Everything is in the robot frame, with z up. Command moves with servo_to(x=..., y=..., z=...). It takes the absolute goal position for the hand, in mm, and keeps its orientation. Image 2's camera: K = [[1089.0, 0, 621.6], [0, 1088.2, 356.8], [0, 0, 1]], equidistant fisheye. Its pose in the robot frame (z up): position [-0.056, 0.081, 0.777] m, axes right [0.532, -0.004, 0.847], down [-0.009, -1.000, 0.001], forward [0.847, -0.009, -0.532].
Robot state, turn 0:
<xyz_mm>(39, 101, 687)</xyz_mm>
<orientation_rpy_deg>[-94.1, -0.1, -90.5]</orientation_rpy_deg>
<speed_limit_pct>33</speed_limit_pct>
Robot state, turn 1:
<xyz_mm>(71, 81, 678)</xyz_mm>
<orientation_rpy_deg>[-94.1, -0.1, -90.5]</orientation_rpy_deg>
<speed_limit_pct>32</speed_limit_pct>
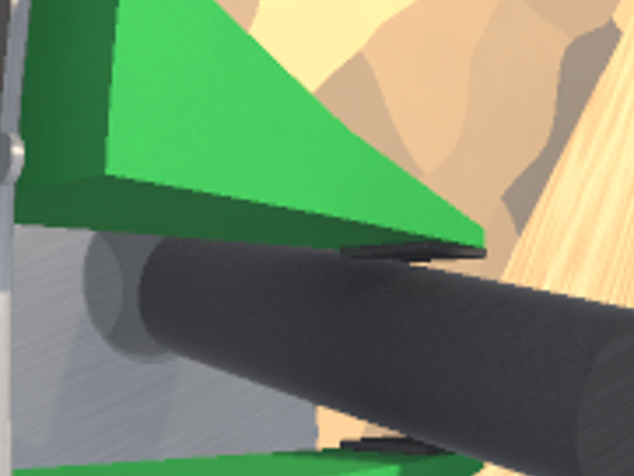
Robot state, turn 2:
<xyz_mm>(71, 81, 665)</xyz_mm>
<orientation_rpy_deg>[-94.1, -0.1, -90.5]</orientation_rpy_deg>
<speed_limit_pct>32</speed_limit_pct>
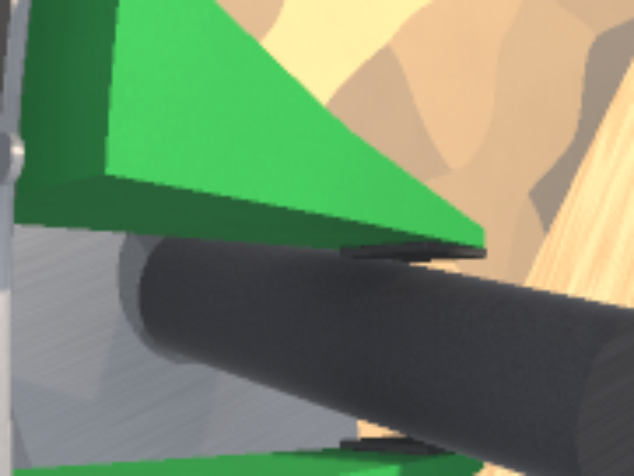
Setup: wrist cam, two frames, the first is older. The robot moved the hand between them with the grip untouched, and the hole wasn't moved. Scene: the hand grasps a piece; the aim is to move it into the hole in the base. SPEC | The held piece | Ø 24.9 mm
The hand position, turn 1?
(71, 81, 678)

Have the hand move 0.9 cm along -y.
servo_to(x=71, y=72, z=665)
